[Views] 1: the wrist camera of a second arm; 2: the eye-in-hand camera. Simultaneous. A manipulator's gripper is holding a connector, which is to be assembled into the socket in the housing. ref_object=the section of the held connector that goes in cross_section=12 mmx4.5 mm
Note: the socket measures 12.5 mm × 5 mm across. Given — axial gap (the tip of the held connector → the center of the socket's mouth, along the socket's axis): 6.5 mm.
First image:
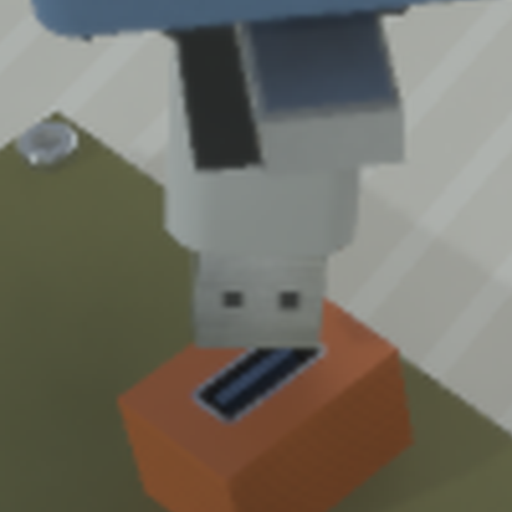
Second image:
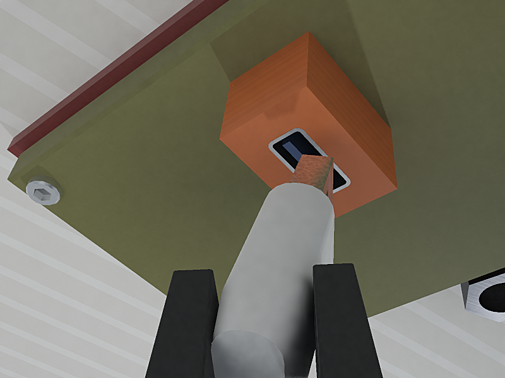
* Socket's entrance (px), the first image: (259, 373)
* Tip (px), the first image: (255, 335)
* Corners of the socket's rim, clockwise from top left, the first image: (195, 395), (287, 326), (322, 351), (229, 421)
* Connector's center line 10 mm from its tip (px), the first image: (260, 248)
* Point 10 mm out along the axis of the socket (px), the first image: (242, 302)
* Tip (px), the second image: (317, 192)
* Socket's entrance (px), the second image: (310, 164)
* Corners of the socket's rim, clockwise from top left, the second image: (270, 145), (298, 129), (347, 182), (321, 195)
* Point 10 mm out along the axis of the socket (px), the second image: (308, 212)
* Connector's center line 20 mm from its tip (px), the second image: (286, 280)
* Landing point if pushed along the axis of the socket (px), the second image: (317, 162)
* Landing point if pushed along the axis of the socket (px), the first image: (265, 380)

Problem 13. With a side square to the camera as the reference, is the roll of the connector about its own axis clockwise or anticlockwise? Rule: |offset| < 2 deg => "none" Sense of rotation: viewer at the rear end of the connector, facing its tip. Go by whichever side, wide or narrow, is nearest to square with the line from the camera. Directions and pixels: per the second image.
Anticlockwise

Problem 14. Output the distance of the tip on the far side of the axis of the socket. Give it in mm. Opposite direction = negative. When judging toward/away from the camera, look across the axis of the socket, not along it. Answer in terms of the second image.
-0.5

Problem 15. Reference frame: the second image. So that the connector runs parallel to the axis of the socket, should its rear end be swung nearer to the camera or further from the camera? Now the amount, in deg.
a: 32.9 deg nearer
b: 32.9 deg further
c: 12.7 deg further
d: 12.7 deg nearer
c

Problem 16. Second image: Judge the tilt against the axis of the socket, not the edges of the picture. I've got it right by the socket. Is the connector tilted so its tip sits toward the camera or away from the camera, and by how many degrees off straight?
Tip away from the camera, 12.7°

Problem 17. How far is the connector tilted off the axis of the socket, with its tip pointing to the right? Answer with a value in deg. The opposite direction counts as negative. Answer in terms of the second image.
9.7

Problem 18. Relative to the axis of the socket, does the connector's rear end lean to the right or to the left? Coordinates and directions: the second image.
Left

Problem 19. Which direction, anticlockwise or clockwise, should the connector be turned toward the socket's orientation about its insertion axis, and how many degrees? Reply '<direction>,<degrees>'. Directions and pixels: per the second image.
anticlockwise,34.8

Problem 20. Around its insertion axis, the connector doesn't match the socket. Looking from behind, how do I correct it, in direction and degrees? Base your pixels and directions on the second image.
Counter-clockwise by 34.8°
